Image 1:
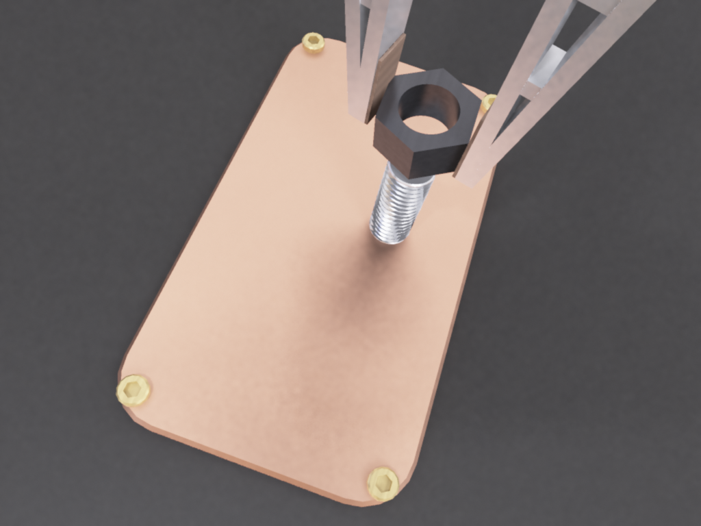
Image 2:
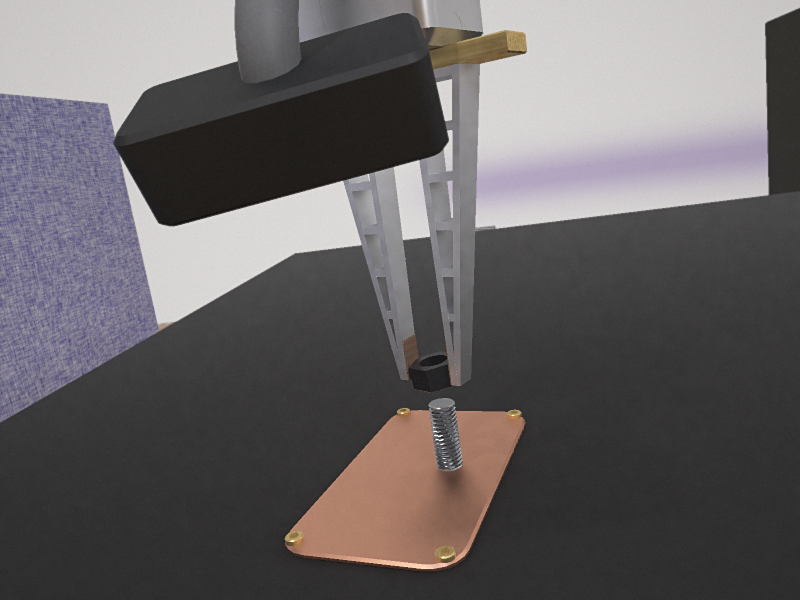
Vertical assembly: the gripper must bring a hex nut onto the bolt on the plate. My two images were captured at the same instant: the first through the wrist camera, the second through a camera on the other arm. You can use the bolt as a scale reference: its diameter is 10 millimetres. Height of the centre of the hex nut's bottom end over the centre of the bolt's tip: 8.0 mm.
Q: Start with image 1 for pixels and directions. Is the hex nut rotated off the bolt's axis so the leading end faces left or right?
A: Right
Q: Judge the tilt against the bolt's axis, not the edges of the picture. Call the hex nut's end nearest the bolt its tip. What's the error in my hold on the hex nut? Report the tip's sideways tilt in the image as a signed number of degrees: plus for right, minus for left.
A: 5°
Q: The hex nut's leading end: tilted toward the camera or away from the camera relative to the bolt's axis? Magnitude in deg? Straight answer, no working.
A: Away, 3°
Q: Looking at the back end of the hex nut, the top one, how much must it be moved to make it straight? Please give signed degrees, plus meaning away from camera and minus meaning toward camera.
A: +3°
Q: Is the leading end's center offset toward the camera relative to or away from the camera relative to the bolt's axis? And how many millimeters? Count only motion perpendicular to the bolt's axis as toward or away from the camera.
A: 0.0 mm
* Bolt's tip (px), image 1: (412, 164)
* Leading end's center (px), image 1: (422, 139)
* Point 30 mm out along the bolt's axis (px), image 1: (458, 46)
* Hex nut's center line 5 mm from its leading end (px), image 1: (426, 121)
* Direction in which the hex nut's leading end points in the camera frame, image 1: [-0.01, 0.41, 0.91]
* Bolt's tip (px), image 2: (441, 402)
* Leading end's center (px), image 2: (438, 382)
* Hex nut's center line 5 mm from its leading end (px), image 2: (435, 369)
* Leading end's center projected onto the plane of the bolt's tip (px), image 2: (441, 402)
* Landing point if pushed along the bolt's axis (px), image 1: (412, 164)
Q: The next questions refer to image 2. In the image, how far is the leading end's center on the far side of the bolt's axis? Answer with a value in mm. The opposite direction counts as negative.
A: 0.0
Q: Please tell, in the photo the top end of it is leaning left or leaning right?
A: left
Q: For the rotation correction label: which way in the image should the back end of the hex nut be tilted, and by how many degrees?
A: Right, 6°
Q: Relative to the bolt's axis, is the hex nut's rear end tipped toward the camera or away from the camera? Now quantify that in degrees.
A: Toward, 1°
